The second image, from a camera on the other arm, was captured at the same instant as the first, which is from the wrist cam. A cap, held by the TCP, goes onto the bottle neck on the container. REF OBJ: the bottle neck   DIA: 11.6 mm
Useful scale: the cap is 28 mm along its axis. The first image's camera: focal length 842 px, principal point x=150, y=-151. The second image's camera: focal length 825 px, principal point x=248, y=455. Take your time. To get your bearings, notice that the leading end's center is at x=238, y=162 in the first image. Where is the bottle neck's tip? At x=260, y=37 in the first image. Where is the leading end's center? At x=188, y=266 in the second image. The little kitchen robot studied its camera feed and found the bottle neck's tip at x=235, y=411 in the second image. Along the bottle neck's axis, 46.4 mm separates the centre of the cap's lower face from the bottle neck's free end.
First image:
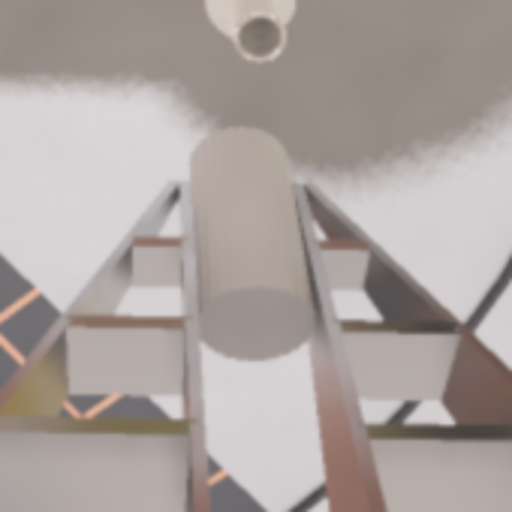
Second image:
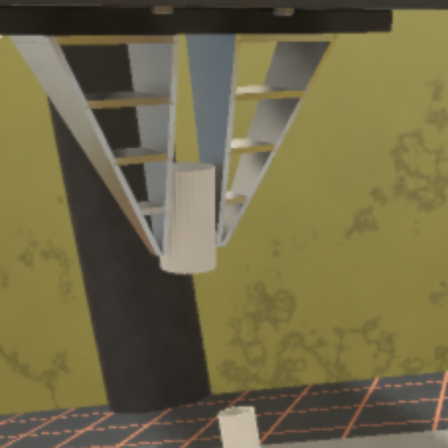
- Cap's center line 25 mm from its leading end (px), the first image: x=253, y=305
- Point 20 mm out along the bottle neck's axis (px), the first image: x=271, y=81
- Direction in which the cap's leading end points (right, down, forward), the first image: [0.01, -0.46, 0.89]
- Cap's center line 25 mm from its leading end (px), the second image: x=185, y=177
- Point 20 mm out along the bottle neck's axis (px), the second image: x=225, y=348
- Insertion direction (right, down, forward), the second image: [0.16, 0.95, 0.27]
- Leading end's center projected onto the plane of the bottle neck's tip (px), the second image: x=214, y=418
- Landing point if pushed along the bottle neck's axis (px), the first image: x=221, y=40

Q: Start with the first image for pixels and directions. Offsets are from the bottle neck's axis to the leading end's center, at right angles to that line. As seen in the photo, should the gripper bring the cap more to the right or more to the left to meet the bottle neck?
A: It should bring it more to the right.

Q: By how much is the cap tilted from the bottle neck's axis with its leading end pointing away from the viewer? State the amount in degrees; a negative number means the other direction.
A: -15.0

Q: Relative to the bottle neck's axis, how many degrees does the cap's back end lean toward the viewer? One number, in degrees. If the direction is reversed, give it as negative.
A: -15.0
